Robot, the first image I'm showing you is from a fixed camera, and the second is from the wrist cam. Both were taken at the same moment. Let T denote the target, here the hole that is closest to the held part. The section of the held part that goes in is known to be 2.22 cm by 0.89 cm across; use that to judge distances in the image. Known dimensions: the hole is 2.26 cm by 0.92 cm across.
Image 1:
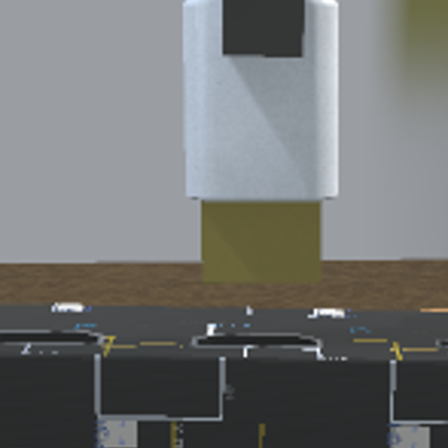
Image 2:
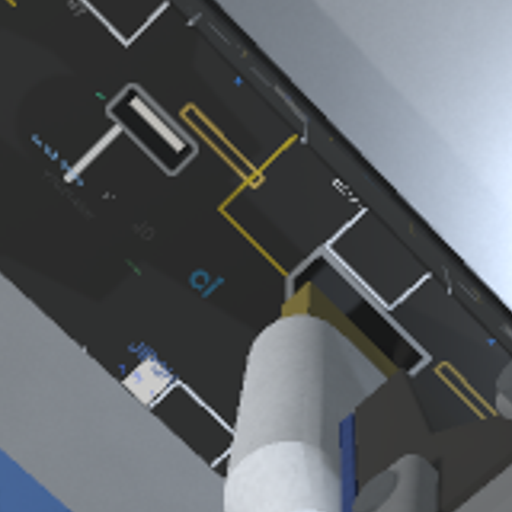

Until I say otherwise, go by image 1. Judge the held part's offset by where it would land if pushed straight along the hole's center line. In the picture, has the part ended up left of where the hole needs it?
No
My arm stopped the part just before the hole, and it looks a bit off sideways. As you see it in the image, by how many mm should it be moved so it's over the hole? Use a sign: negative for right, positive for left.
+0.9 mm
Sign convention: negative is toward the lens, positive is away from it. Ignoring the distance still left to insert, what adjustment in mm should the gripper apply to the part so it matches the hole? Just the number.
-0.9
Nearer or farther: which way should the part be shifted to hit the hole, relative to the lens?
Nearer
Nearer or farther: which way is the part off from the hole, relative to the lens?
Farther
